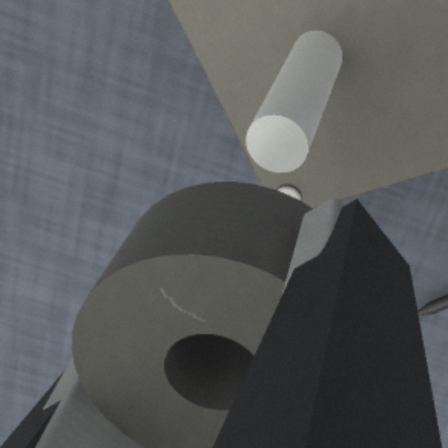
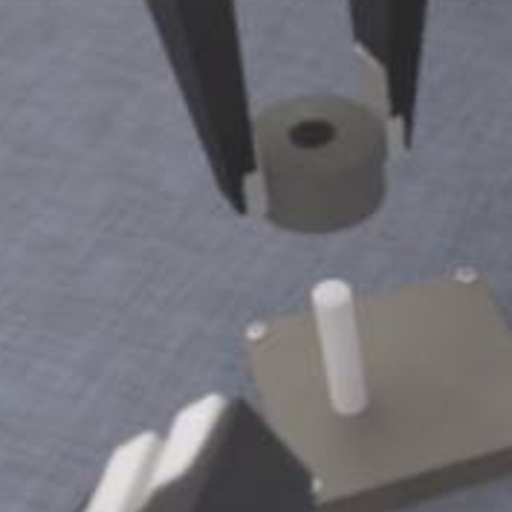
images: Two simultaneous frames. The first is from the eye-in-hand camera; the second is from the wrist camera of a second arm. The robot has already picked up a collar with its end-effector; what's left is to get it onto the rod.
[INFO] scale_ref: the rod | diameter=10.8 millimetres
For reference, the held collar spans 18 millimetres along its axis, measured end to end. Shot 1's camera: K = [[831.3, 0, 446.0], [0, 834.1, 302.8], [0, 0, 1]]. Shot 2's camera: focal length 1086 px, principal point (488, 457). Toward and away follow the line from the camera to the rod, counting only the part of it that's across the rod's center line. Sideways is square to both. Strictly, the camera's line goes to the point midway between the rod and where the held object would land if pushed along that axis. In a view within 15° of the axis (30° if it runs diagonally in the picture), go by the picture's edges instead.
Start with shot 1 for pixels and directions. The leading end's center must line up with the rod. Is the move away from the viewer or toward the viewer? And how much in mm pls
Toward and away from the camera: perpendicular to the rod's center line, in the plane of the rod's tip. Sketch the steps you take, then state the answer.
Shot 1: leading end at (246, 290), rod at (277, 144)
Shot 2: leading end at (321, 192), rod at (331, 293)
Let g be the gap along the axis, d the offset away from shot 1's camera, and s the offset to the right in shot 1
s ≈ 4.3 mm
In shot 1 it looks 19.9 mm out along the axis: 0.46 g + 0.89 d - 0.03 s = 19.9
In shot 2 it looks 25.7 mm out along the axis: 0.74 g - 0.54 d - 0.4 s = 25.7
Solving: g = 38.8 mm, d = 2.4 mm
Answer: Toward, 2.4 mm
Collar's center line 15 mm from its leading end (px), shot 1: (219, 358)
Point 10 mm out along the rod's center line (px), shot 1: (265, 169)
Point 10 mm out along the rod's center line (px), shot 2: (326, 267)
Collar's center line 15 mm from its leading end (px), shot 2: (313, 143)
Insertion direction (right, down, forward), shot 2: [0.01, 0.62, 0.78]
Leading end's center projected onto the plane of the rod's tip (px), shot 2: (340, 303)
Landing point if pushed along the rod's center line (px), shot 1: (295, 166)
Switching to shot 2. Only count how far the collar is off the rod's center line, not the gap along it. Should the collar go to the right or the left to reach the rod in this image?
The left
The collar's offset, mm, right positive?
2.0 mm
